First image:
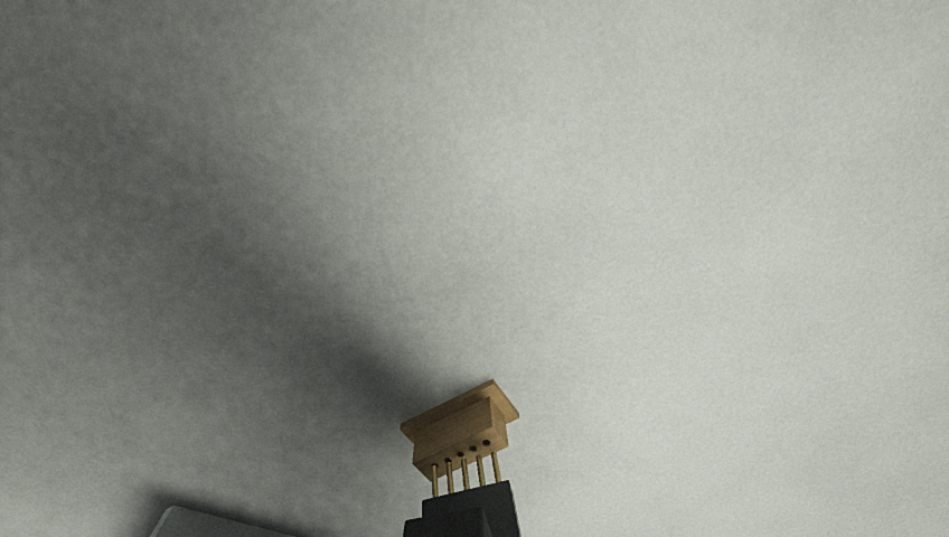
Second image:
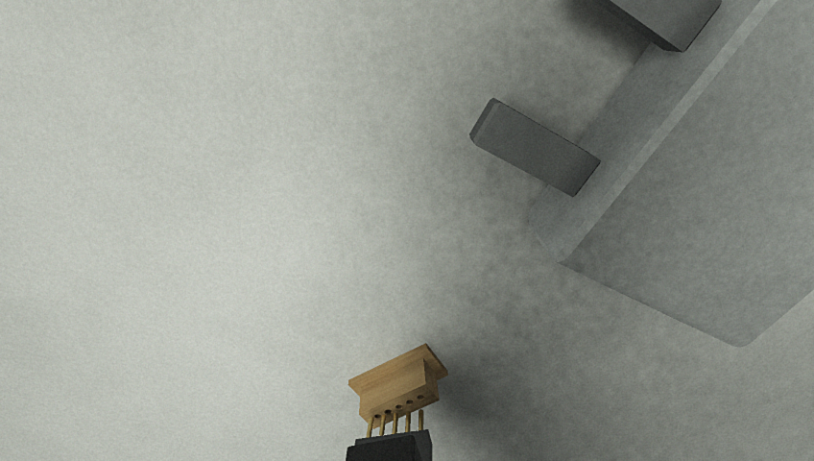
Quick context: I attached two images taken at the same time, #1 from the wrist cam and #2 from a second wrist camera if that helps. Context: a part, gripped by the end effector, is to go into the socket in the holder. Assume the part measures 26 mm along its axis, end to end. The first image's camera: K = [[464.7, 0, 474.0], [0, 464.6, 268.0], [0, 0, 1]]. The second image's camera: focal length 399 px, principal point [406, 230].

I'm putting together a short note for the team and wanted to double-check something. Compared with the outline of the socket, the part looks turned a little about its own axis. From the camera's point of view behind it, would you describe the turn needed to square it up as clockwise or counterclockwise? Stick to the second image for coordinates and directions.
Counterclockwise

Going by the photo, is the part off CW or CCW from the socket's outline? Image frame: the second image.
It's off 18.2° CW.

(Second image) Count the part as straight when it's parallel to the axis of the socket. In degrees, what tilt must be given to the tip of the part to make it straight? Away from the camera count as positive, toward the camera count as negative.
-6.9°

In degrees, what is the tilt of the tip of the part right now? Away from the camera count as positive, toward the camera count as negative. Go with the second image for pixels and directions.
+6.9°

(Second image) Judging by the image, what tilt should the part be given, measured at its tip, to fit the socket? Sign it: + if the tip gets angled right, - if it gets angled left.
-4.6°

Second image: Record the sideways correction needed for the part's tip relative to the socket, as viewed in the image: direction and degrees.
Left, 4.6°

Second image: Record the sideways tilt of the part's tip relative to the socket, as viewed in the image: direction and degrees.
Right, 4.6°
